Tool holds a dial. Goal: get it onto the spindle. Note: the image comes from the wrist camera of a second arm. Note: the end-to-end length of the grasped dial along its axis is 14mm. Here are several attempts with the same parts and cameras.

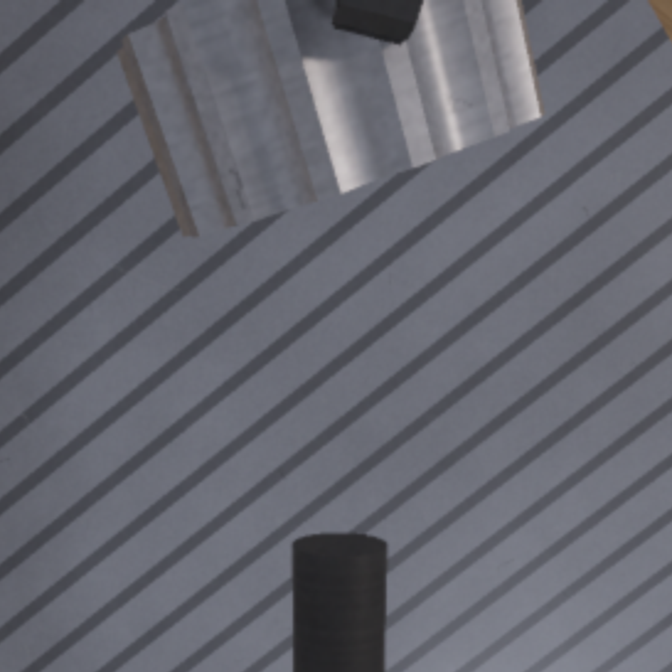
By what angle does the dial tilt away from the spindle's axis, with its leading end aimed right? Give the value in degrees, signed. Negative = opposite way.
+18
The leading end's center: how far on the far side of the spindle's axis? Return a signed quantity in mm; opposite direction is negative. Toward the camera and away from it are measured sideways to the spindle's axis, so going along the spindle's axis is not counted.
-2.1
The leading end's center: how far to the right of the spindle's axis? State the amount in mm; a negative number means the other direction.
+1.4
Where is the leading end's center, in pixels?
(359, 175)
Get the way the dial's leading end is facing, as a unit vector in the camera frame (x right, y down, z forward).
[0.31, 0.86, 0.40]

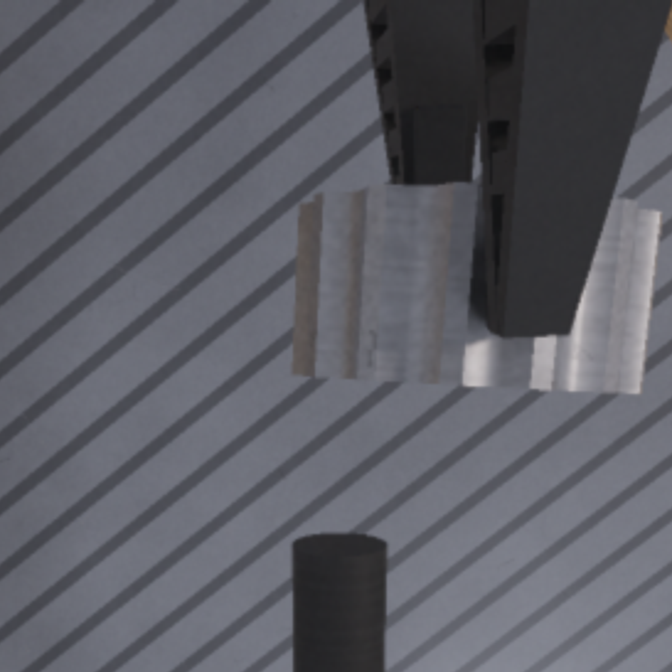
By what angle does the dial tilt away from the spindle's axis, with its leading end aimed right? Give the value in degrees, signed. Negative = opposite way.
-2
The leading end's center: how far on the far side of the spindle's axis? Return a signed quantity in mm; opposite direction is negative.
+1.1
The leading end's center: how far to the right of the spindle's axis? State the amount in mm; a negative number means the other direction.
+10.7
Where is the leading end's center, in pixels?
(463, 384)
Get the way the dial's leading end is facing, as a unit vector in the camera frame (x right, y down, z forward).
[-0.05, 0.97, 0.23]

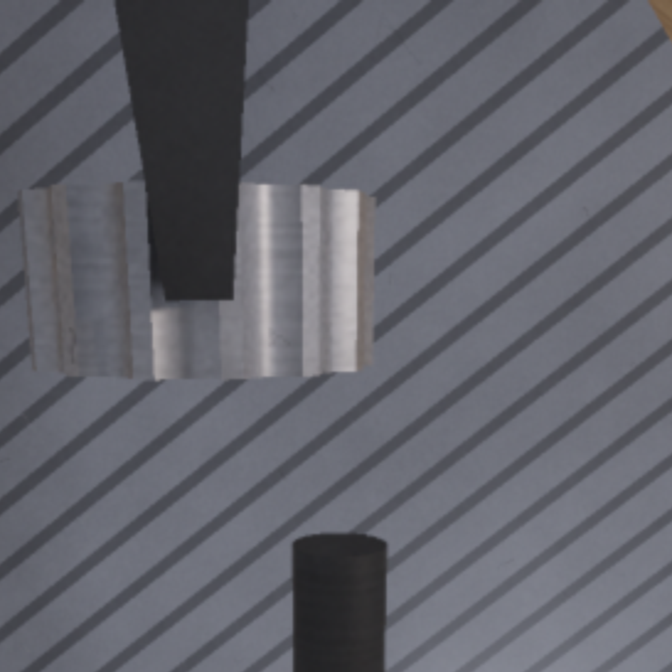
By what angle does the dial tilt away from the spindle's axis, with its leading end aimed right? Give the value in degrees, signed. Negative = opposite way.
0
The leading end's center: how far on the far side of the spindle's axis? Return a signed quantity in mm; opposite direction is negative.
+3.4
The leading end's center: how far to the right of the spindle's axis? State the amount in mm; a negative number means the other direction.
-12.1
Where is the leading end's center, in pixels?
(204, 364)
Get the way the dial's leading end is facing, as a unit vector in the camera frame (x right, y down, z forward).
[0.00, 0.95, 0.30]

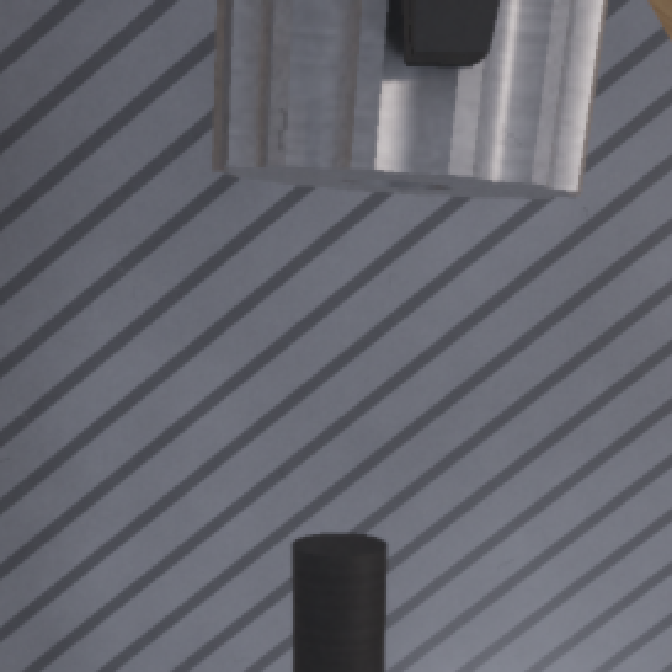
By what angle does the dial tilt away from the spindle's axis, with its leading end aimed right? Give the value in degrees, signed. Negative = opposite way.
-4
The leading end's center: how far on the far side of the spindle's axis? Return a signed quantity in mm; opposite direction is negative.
-0.4
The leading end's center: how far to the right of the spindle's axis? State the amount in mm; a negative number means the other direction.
+4.4
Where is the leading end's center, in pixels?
(396, 184)
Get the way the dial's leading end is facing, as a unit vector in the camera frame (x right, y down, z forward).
[-0.07, 0.94, 0.33]

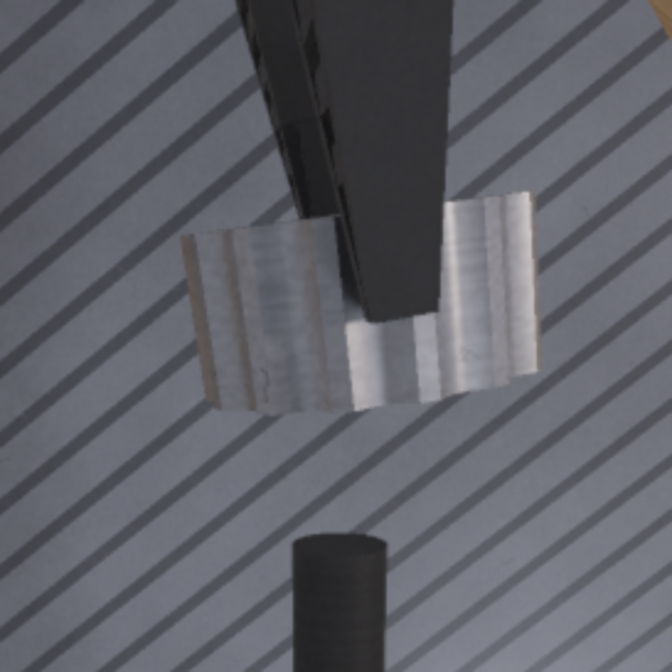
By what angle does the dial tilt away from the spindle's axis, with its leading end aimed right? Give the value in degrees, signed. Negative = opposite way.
+7
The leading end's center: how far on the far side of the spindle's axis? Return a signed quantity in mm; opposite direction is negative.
+2.7
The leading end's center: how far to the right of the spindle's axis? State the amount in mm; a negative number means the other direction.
+2.8
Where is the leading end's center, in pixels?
(372, 378)
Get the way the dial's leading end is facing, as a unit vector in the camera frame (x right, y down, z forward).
[0.12, 0.93, 0.36]

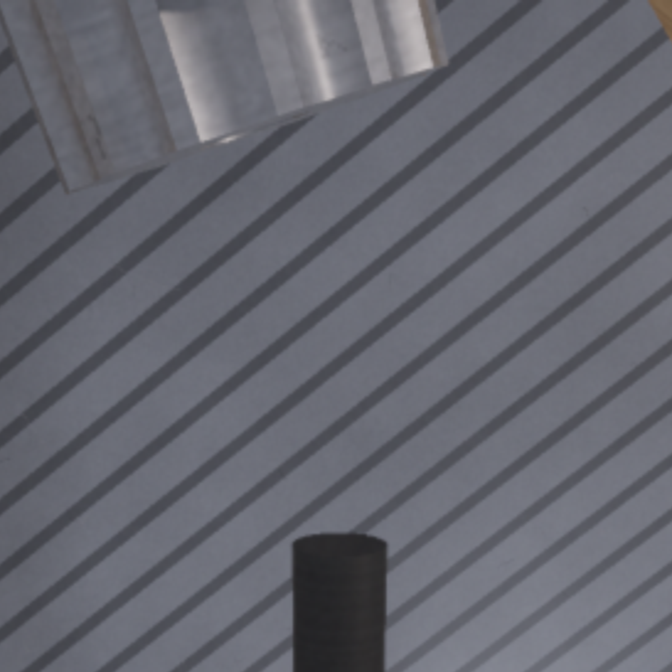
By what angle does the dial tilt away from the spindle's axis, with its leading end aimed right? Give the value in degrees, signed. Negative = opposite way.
+17
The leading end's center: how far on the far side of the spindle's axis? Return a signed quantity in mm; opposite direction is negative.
-6.6
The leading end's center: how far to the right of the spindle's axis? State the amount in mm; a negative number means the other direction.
-7.0
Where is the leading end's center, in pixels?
(253, 131)
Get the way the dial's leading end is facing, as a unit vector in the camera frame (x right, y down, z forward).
[0.29, 0.87, 0.40]

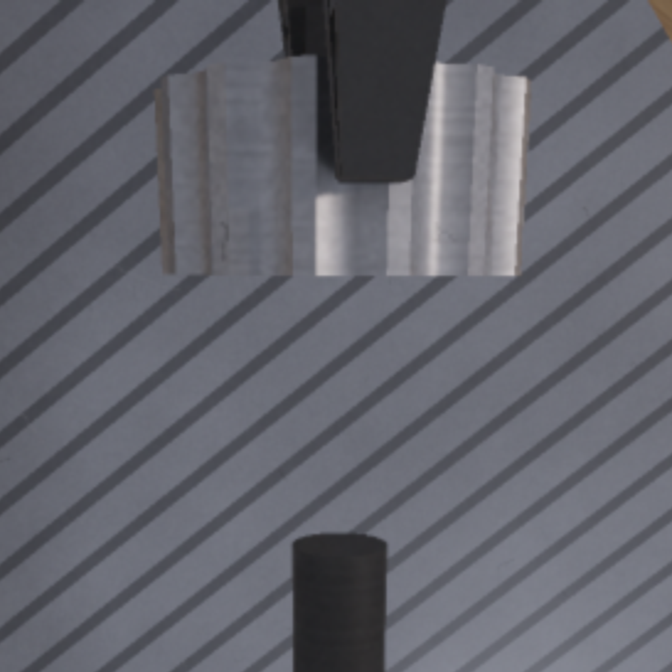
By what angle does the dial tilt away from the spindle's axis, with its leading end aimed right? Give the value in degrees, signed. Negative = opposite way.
0
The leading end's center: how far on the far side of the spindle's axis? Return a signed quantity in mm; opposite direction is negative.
0.0
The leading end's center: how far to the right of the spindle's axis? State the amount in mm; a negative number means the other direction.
0.0
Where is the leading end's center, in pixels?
(341, 274)
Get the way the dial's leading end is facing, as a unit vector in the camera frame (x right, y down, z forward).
[0.00, 0.95, 0.31]

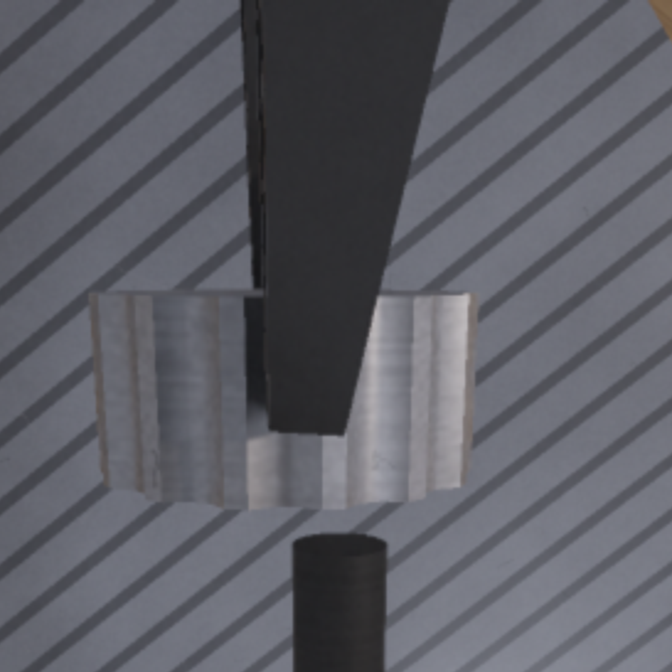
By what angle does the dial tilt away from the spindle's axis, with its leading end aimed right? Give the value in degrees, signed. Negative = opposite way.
0
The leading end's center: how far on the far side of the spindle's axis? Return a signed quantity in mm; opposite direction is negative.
-7.6
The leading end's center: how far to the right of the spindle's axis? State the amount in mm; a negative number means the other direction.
-4.6
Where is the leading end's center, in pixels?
(286, 470)
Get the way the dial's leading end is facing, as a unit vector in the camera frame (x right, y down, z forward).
[0.00, 0.95, 0.31]
